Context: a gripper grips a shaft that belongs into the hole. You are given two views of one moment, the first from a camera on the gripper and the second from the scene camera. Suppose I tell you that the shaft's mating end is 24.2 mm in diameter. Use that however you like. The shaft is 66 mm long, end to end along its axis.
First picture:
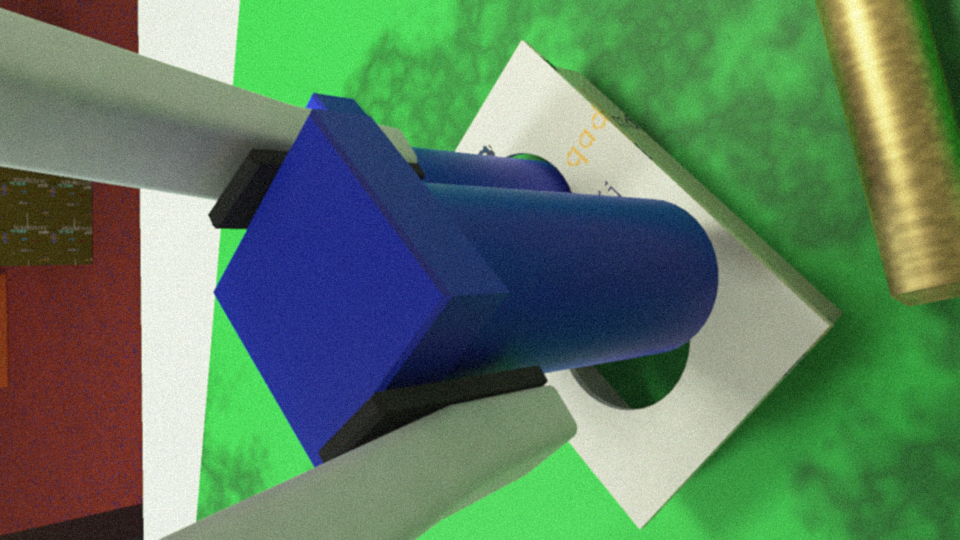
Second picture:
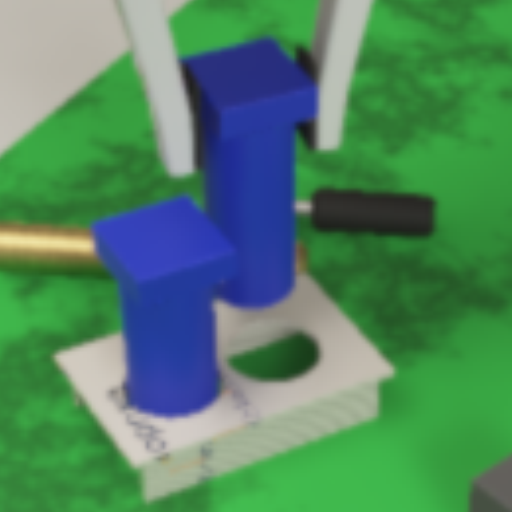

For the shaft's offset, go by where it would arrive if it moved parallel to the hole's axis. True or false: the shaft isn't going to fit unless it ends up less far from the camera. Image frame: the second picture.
True
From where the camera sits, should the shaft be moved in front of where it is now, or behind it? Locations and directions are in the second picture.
in front
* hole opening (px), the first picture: [621, 334]
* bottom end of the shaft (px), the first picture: [647, 276]
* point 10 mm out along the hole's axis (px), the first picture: [589, 338]
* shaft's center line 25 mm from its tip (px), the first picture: [551, 281]
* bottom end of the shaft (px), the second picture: [251, 281]
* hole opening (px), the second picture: [273, 350]
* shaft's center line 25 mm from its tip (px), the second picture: [249, 206]
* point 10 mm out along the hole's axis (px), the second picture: [272, 322]
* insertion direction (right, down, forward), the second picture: [-0.06, 0.71, 0.70]
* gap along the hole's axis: 12.0 mm
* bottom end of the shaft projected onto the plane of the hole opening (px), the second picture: [251, 315]
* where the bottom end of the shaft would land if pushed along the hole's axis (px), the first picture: [684, 274]
